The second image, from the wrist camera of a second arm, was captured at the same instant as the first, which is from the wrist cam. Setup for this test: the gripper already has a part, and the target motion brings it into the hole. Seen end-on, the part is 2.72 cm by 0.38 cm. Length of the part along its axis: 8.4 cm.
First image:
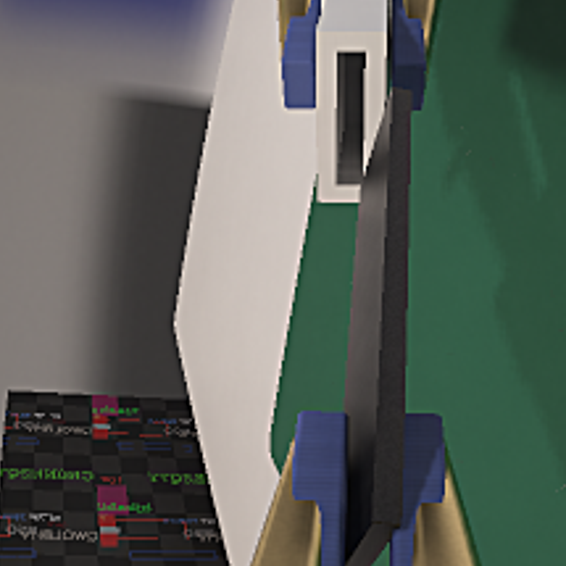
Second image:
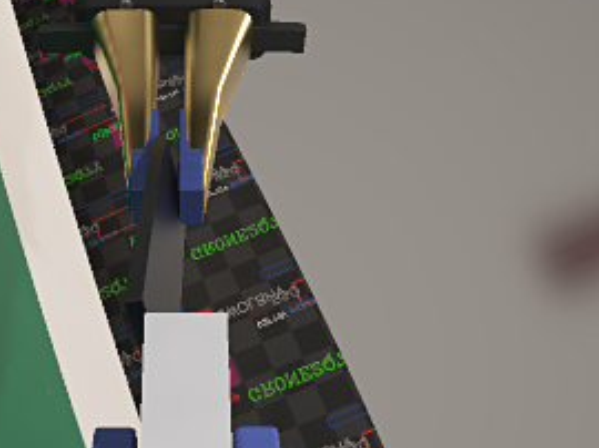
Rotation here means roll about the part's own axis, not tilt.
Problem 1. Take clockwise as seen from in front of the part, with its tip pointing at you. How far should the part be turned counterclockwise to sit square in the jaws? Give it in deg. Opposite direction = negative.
-12
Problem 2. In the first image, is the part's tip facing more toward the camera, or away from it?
Away
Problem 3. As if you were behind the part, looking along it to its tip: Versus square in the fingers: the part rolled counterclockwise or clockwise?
Clockwise
